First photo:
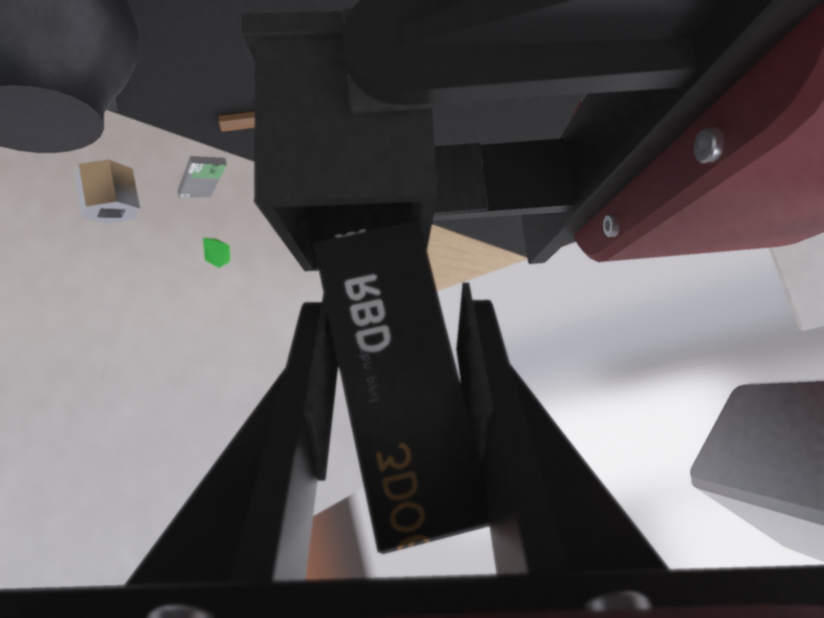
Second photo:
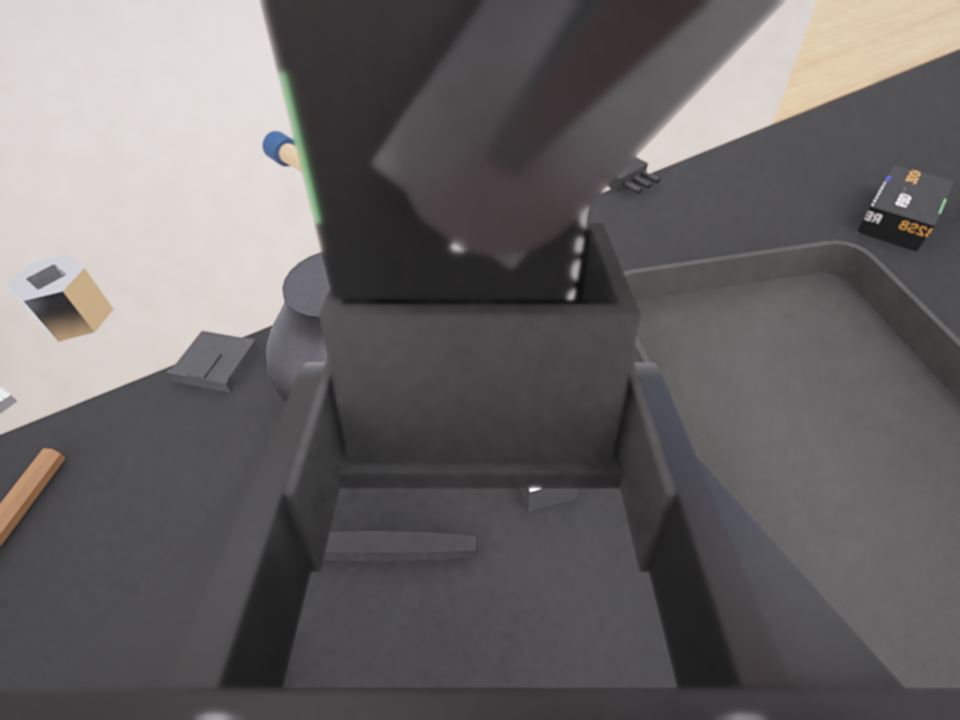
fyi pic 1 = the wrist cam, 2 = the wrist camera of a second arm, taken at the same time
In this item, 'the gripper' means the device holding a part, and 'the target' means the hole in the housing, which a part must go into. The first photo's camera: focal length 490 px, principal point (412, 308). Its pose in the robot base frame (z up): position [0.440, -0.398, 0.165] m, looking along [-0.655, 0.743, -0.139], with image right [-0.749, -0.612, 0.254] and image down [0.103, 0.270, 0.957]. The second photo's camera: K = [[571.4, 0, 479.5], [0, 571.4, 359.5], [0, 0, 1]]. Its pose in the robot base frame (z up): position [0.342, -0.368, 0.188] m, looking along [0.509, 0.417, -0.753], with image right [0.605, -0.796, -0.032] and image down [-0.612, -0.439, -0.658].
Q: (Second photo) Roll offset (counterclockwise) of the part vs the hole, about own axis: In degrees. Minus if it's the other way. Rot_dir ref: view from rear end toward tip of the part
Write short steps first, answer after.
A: Across its tip, its midline runs from (350, 258) to (560, 259)
Matched to the hole, that would run from (350, 258) to (560, 259)
So it's rolled about 0°
Answer: 0
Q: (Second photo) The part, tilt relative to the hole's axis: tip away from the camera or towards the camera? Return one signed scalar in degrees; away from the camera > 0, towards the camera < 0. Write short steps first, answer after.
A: If it were straight, the part would be seen about 63° from end-on
It's seen about 53° from end-on
Its rear end leans 63 - 53 = 10° towards the camera, so its tip points away from the camera
Answer: 10
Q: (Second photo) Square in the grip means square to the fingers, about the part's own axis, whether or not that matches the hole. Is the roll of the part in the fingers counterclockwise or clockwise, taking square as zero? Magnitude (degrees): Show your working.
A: Across its tip, its midline runs from (350, 258) to (560, 259)
Square in the fingers, that would run from (350, 258) to (560, 259)
So it's rolled about 0°
Answer: 0 degrees
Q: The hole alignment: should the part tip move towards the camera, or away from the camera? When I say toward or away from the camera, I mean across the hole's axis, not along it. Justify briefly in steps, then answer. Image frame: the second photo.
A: The second photo: tip at (455, 259), hole at (479, 262)
The first photo: tip at (370, 254), hole at (357, 241)
Let g be the gap along the axis, d the offset away from the second photo's camera, and s the offset to the right in the second photo
s ≈ -3.2 mm
In the second photo it looks 0.4 mm out along the axis: 0.89 g + 0.46 d + 0.01 s = 0.4
In the first photo it looks 2.4 mm across the axis (right is positive): -1.0 d - 0.1 s = 2.4
Solving: g = 1.6 mm, d = -2.1 mm
Answer: Away
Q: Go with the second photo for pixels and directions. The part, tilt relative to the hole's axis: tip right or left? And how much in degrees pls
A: 0 degrees
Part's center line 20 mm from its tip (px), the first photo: (395, 361)
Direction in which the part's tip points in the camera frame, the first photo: [-0.23, -0.96, 0.18]
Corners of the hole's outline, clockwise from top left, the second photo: (368, 228), (591, 228), (619, 304), (340, 304)
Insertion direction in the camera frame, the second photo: [0.00, 0.80, 0.60]
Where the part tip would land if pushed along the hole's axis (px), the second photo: (455, 270)
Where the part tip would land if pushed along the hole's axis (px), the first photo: (370, 246)
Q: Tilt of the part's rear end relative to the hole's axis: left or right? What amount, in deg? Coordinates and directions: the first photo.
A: 10 degrees right
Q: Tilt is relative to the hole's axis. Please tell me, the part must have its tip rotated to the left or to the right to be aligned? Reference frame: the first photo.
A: To the right.
